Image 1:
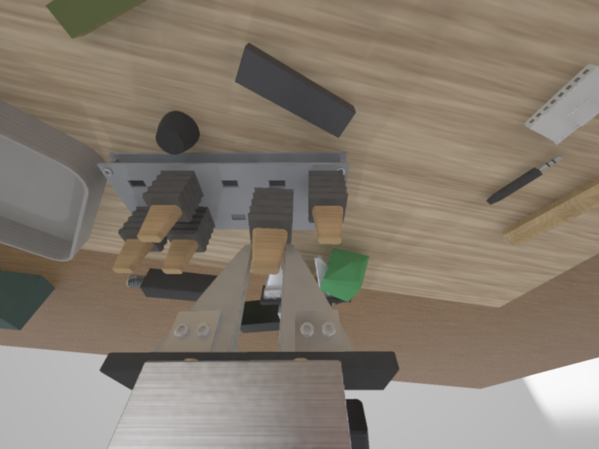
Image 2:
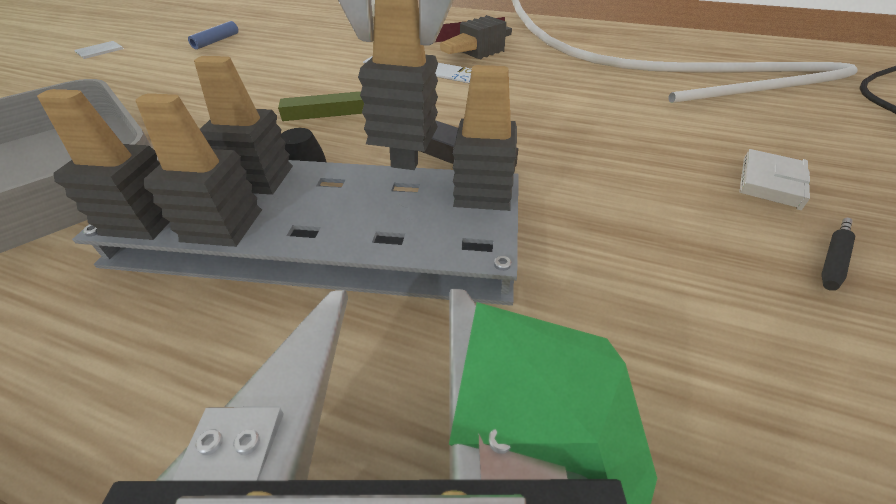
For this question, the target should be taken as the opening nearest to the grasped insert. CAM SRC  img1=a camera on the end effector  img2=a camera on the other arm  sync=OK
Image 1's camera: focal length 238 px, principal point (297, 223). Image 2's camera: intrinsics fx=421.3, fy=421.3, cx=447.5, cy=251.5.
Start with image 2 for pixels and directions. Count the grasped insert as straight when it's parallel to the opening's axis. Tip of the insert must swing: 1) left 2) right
2
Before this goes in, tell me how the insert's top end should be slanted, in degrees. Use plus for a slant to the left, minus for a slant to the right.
+3°
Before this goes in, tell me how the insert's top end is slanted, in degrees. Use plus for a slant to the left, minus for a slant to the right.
-3°
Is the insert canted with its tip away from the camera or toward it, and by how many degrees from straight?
Tip toward the camera, 3°
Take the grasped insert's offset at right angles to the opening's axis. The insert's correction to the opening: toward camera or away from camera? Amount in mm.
Toward camera, 1.6 mm.
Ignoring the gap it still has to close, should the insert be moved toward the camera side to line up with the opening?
Yes
